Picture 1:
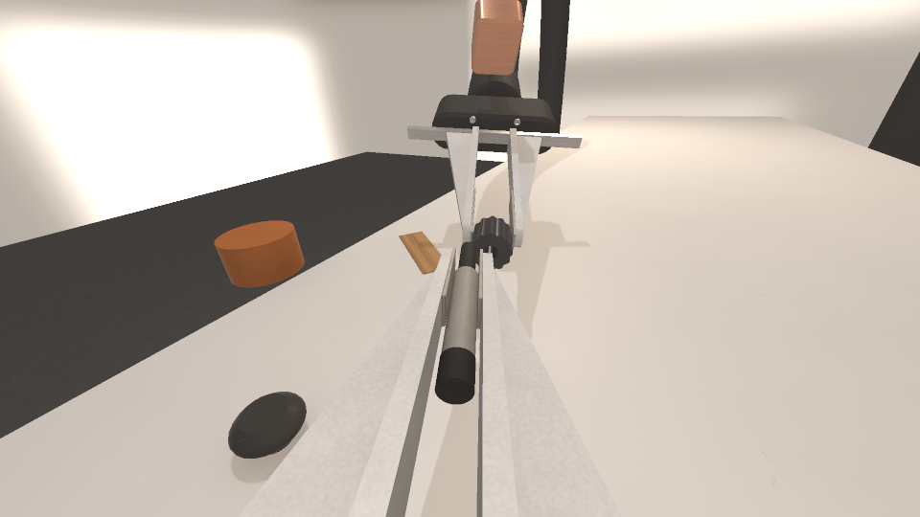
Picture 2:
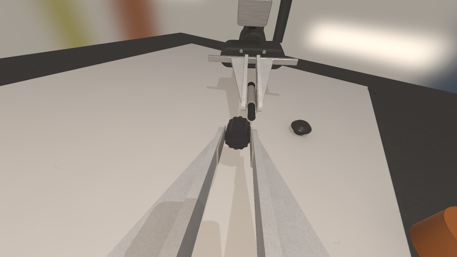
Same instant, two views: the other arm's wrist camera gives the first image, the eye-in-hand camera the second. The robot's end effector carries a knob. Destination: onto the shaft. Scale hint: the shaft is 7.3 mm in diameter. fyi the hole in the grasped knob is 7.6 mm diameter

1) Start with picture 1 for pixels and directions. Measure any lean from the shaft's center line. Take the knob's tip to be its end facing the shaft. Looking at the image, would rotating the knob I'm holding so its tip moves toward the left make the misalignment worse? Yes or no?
Yes
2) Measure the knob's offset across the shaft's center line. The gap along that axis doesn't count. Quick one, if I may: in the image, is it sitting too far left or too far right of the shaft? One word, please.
right
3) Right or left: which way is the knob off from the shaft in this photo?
It's off to the right.
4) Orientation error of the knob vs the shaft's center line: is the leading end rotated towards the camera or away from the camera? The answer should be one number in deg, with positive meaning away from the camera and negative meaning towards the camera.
0
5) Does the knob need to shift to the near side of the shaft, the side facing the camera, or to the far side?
near
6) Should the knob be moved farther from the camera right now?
No
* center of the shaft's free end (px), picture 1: (468, 248)
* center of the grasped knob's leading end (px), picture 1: (490, 252)
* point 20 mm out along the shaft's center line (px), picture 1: (470, 229)
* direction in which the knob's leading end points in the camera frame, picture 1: [-0.11, 0.52, -0.85]
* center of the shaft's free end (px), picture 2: (251, 117)
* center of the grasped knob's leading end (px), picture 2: (239, 125)
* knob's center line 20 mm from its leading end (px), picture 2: (236, 140)
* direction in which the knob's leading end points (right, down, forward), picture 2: [0.15, -0.58, 0.80]
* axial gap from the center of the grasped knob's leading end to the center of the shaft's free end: 6.9 mm
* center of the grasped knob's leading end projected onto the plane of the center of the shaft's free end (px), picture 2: (239, 121)
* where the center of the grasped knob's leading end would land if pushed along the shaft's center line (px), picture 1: (491, 259)
